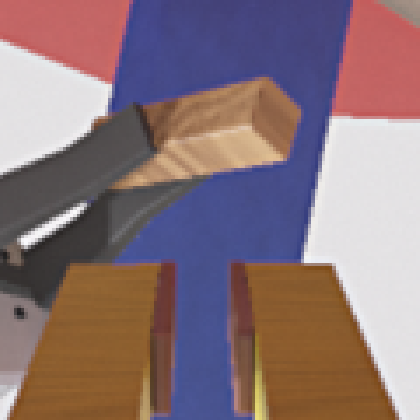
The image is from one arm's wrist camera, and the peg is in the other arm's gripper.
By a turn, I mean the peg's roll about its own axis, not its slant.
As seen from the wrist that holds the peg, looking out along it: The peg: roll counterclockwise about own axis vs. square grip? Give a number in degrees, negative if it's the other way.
+19

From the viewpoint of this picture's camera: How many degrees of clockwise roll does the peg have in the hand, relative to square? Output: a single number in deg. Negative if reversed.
+19
